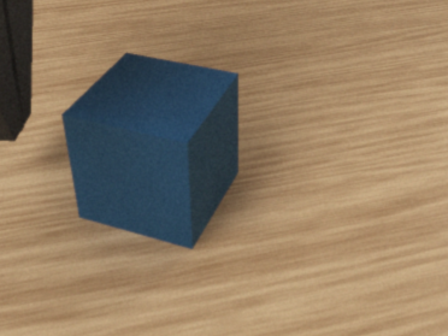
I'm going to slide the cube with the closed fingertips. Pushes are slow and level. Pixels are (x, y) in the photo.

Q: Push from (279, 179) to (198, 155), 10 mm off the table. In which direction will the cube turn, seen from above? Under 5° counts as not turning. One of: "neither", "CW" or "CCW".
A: CCW

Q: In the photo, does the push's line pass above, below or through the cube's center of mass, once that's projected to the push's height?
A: Above it

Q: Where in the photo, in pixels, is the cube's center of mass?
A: (157, 146)

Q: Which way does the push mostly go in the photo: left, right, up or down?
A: left
